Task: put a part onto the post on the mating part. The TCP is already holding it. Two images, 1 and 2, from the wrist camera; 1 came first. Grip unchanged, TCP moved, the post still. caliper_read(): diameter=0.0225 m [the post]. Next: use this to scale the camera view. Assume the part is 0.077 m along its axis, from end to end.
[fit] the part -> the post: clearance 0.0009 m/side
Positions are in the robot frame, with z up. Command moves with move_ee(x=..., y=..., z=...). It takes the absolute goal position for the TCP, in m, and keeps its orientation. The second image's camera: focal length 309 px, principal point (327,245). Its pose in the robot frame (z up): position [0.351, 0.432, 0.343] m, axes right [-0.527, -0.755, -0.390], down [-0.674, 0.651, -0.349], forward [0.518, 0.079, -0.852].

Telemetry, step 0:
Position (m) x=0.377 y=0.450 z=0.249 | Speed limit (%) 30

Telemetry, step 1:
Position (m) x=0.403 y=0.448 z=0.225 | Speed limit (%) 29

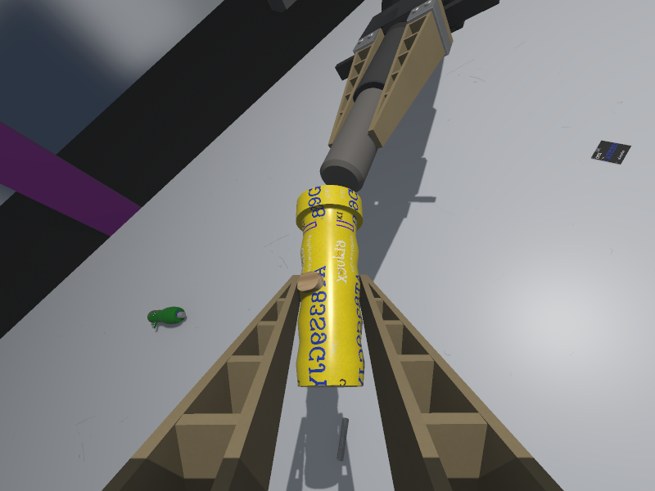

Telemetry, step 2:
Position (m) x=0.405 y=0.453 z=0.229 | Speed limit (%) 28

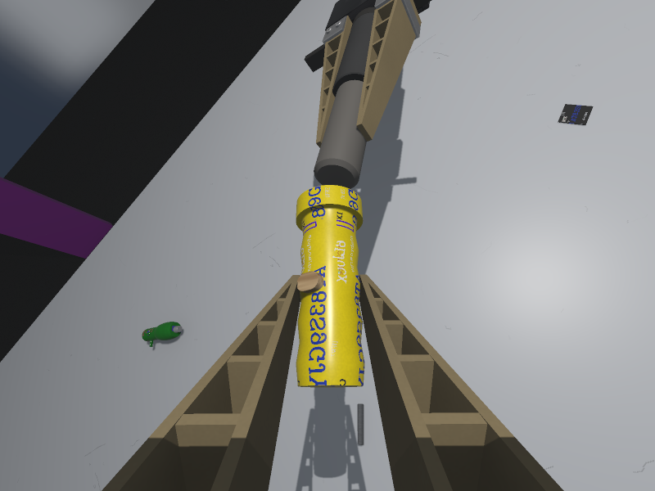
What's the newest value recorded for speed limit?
28%
